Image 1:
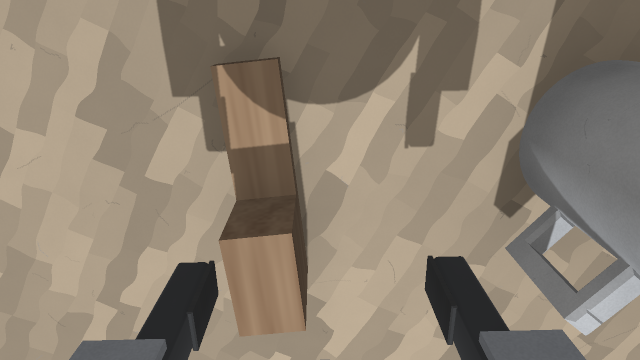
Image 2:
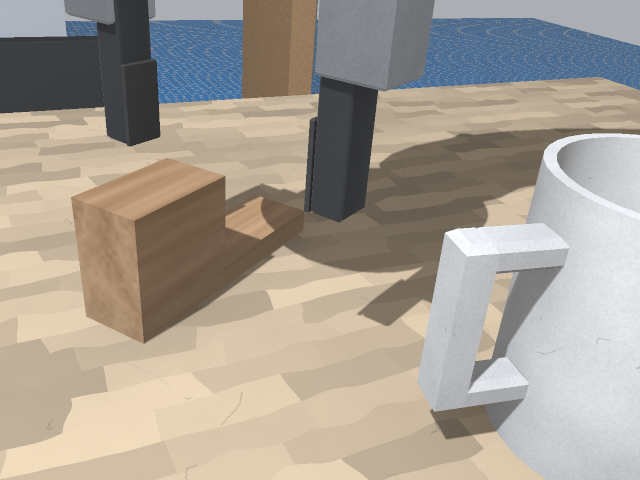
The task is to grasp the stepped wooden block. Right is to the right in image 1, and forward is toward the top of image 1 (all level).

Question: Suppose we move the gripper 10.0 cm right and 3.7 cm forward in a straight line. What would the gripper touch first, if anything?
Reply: The mug
